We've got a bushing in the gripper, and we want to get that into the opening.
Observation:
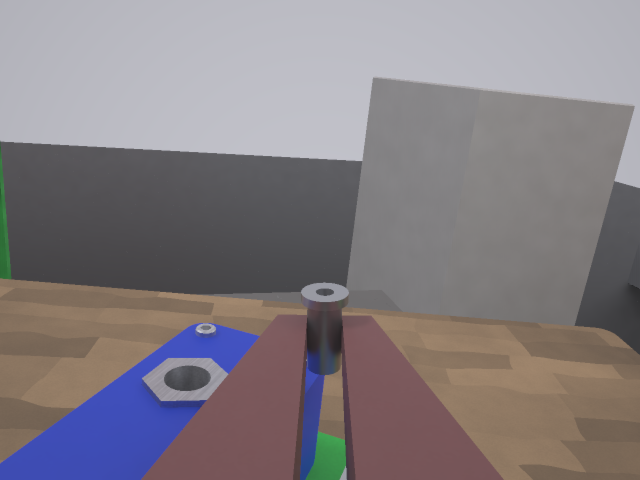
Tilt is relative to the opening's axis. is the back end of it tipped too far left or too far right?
left
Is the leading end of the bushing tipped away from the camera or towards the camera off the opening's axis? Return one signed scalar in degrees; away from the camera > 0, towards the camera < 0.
0
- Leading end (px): (323, 365)
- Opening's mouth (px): (187, 377)
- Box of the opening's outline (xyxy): [163, 365, 210, 391]
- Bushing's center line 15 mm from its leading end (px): (324, 302)
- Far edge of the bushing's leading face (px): (322, 357)
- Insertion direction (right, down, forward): [-0.10, 0.95, 0.30]
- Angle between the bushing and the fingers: 90 degrees
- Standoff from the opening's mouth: 4.2 mm
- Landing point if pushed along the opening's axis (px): (321, 382)
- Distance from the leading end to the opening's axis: 28.9 mm
